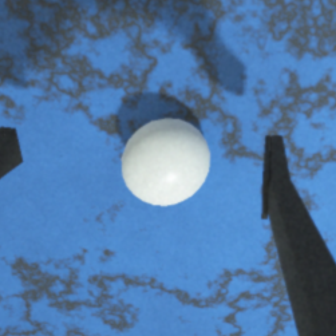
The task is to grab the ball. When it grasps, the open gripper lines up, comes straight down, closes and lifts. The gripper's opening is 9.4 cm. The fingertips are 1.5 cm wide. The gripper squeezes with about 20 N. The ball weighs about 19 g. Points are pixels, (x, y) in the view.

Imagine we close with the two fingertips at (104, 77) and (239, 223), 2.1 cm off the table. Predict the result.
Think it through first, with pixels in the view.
Way in: clear.
The fingers overlap it by 1.8 cm from their tips.
Width at the pads: 3.8 cm
Once gripped, the pads press on it about 10° from head-on.
Weight: about 19 g
Center of mass: (167, 160), 0.6 cm horizontally from the middle of where it's gripped
The pads can hold that.
Answer: It's held firmly, and lifts cleanly.
